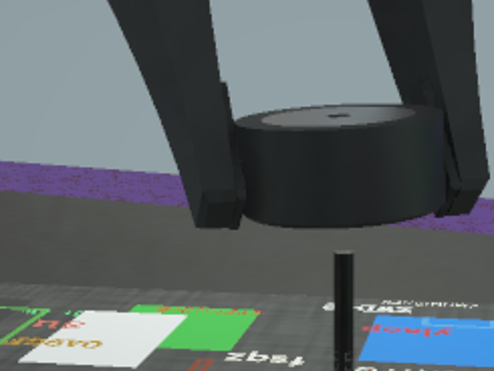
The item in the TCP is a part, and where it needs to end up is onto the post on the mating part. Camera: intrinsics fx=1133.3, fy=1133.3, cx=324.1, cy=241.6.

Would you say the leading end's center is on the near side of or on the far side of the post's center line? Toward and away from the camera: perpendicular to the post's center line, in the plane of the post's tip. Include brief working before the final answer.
Leading end at x=343, y=207, post at x=343, y=251
Gap along the axis ≈ 14.0 mm
Pushed straight on, it lands at x=342, y=283
Its miss has a component of 31.1 px to the near side
Scale that way ≈ 1.21 px/mm
Offset = 31.1 / 1.21 = 25.7 mm
So: near side
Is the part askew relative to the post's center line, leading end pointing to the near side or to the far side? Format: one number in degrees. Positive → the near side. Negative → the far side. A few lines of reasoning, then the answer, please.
If it were straight, the part would be seen about 79° from end-on
It's seen about 79° from end-on
Its rear end leans 79 - 79 = 0°
So: 0
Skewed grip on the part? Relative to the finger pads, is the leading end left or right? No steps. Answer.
right
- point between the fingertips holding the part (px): x=345, y=209
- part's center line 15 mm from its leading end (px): x=338, y=124
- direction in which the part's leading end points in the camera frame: [0.05, 0.97, 0.23]
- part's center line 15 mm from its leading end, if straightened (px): x=343, y=124
